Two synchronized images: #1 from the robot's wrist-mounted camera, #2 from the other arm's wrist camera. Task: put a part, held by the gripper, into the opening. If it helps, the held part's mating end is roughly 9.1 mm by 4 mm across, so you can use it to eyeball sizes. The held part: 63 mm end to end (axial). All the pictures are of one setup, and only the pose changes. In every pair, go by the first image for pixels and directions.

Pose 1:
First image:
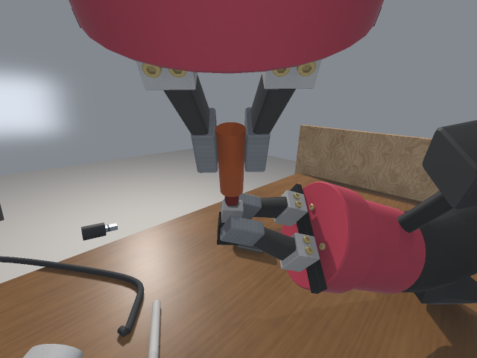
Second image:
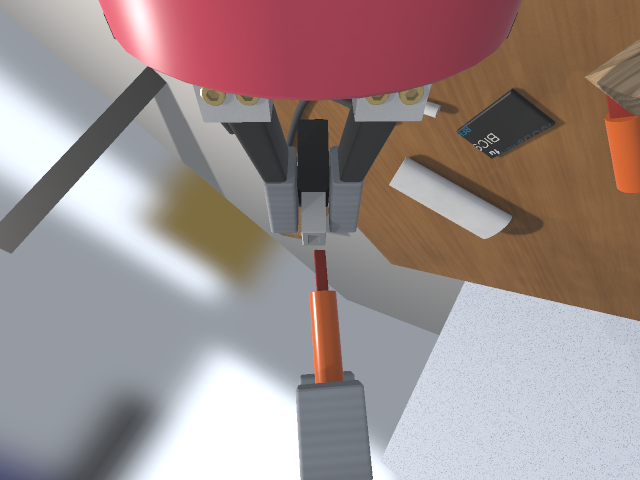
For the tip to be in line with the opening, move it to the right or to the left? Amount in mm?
1 mm right
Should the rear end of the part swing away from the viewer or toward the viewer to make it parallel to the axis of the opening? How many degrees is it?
4 deg away
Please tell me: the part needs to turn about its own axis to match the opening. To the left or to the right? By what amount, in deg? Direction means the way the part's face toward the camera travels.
0 deg
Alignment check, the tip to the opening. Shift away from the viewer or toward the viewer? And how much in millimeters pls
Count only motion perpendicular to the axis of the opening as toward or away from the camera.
2 mm away
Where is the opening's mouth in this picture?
(232, 204)

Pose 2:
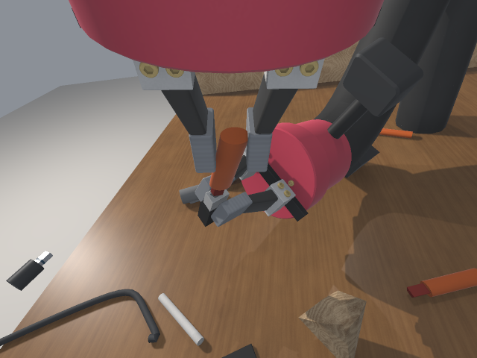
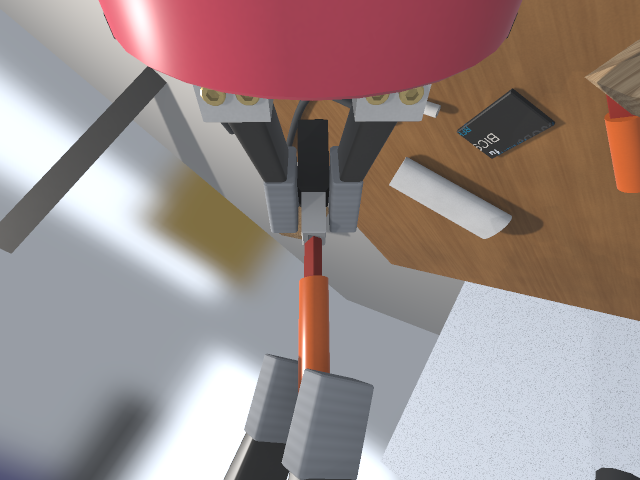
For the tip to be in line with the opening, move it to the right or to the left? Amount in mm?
0 mm
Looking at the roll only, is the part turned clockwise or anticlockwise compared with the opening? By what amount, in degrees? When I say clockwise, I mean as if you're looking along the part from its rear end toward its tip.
23 deg clockwise
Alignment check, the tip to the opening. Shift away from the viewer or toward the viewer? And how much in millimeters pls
0 mm
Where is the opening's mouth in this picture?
(217, 193)
